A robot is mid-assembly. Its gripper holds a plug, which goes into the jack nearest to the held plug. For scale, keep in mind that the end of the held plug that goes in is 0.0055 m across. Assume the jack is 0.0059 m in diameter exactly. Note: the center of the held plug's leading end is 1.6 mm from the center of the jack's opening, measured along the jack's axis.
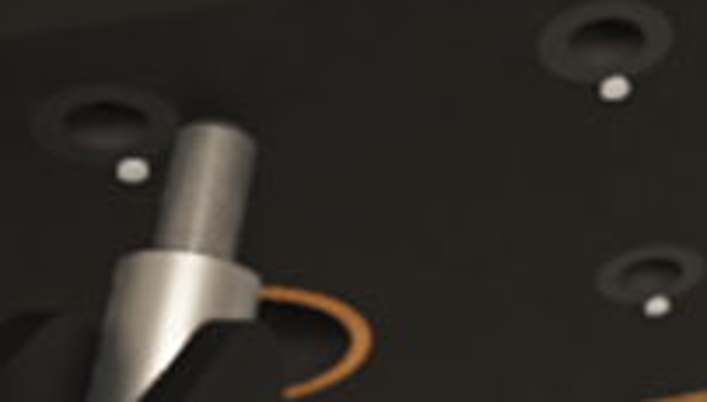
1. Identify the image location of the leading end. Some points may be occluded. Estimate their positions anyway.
[219, 131]
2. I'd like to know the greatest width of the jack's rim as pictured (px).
90 px
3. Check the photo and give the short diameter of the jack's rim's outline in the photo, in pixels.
47 px
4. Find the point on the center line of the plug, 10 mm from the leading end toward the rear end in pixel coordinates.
[192, 261]
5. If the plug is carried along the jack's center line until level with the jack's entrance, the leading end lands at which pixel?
[219, 113]
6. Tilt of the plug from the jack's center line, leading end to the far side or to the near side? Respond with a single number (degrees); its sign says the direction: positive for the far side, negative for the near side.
-13
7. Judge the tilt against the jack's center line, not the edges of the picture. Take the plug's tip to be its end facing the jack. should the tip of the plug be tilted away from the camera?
yes
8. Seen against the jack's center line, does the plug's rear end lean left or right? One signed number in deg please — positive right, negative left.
-11
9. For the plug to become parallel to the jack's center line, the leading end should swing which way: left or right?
left
